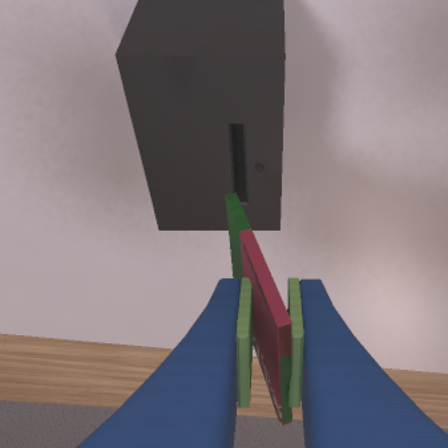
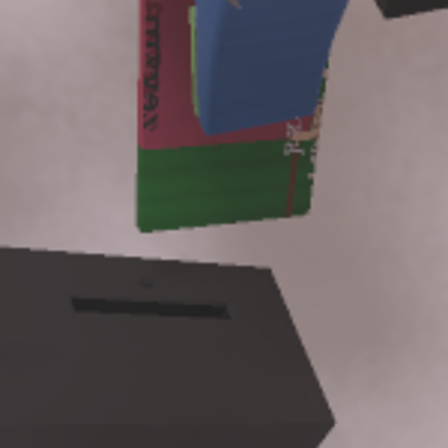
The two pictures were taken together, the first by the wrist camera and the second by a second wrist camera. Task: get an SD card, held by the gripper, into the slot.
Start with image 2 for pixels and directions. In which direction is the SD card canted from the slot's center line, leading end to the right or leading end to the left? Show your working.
Leading end at (224, 221)
10 mm back along its center line: (229, 148)
If it were straight, that would be at (254, 162)
The difference has a component of 28.1 px to the left
At about 8.03 px/mm, that's 28.1 / 8.03 = 3.5 mm
Its rear end leans asin(3.5 / 10) = 20° that way, so its leading end points to the right
=> right

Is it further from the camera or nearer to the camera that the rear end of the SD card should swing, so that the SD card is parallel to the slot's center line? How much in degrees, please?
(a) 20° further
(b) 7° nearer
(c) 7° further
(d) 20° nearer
b

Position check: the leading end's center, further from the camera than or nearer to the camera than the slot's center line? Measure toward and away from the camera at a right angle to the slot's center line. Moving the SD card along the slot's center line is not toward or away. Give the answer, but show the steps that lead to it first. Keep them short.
Image 2: leading end at (224, 221), slot at (155, 306)
Image 1: leading end at (234, 241), slot at (238, 167)
Let g be the gap along the axis, d the offset away from image 2's camera, and s the offset to the right in image 2
s ≈ 3.3 mm
In image 2 it looks 14.2 mm out along the axis: 0.75 g + 0.66 d - 0.01 s = 14.2
In image 1 it looks 0.2 mm across the axis (right is positive): 0.87 d - 0.5 s = 0.2
Solving: g = 17.1 mm, d = 2.1 mm
=> further

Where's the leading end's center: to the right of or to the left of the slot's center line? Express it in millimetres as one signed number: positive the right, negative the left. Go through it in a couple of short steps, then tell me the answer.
Leading end at (224, 221), slot at (155, 306)
Gap along the axis ≈ 17.1 mm
Pushed straight in, it lands at (180, 308)
Its miss has a component of 23.2 px to the right
Scale that way ≈ 7.09 px/mm
Offset = 23.2 / 7.09 = 3.3 mm
=> 3.3
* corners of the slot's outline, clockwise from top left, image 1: (230, 125), (242, 125), (246, 203), (235, 203)
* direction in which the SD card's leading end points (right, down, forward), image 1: [-0.31, -0.49, 0.81]
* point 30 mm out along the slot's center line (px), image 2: (235, 139)
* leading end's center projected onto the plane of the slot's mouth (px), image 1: (239, 179)
